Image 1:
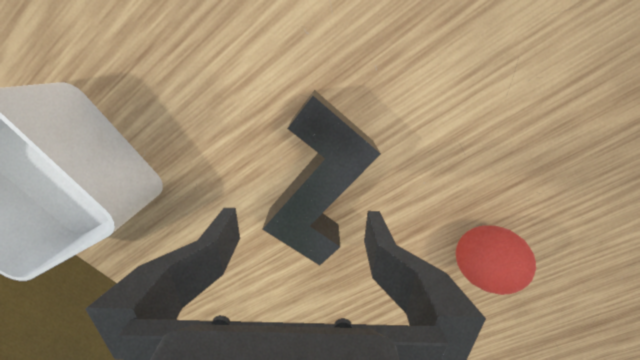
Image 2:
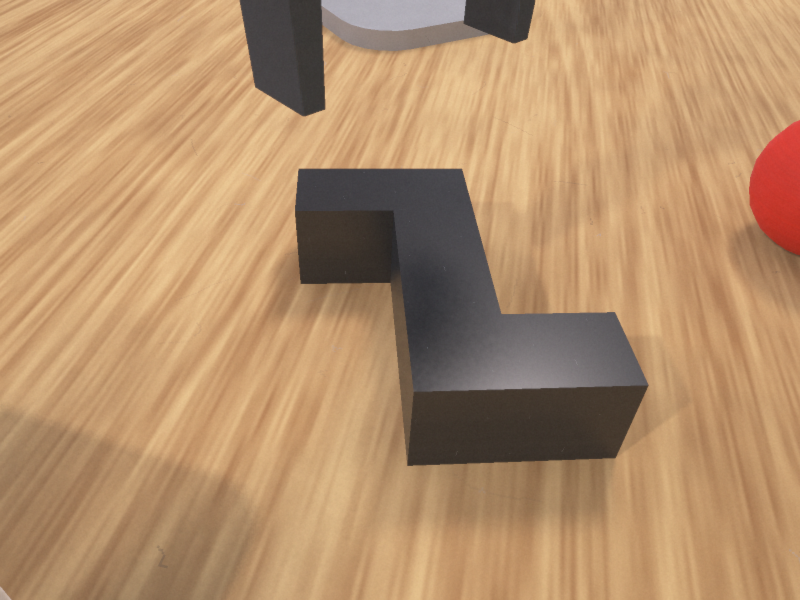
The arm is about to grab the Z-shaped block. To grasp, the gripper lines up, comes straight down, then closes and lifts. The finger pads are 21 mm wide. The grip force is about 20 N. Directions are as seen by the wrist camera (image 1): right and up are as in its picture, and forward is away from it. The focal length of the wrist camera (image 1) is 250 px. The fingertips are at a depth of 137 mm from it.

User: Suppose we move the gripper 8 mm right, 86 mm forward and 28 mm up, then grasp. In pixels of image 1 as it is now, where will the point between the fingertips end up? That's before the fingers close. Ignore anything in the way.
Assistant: [317, 176]

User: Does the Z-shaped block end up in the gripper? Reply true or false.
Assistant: true

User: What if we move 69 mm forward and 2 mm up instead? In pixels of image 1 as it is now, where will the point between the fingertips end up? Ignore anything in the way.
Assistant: [307, 207]

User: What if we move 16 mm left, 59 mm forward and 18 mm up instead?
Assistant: [286, 188]

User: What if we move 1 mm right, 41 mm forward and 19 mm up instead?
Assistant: [306, 187]

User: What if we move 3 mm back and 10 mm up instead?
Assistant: [301, 208]

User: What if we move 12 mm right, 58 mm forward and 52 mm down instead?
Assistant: [322, 278]

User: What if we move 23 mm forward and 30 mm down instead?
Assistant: [304, 266]
